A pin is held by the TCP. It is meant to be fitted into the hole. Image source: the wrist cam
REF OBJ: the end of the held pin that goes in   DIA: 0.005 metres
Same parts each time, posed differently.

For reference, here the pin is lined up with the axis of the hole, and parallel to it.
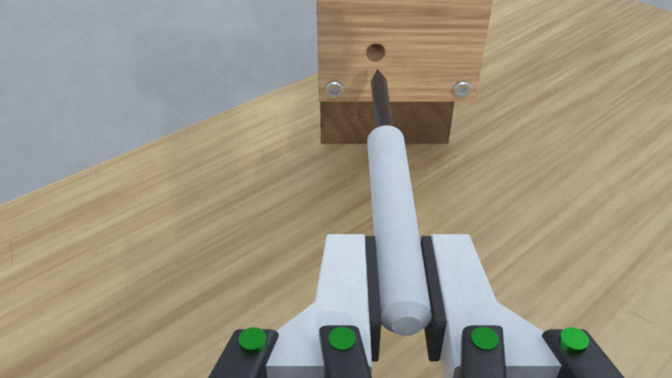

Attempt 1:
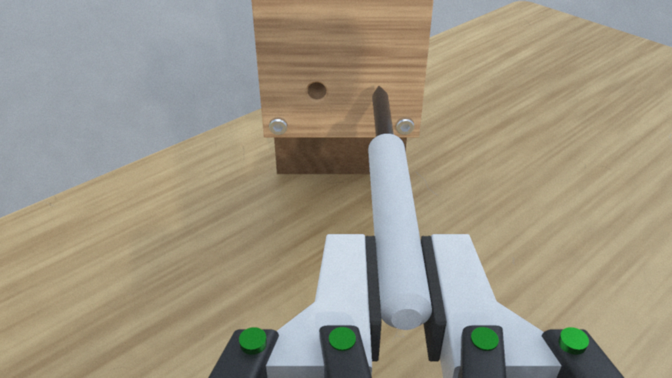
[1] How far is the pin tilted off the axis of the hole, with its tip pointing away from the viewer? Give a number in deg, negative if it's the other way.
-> 3
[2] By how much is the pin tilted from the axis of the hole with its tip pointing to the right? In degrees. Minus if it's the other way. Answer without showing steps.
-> 0
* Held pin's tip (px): (378, 86)
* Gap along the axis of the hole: 5.6 mm
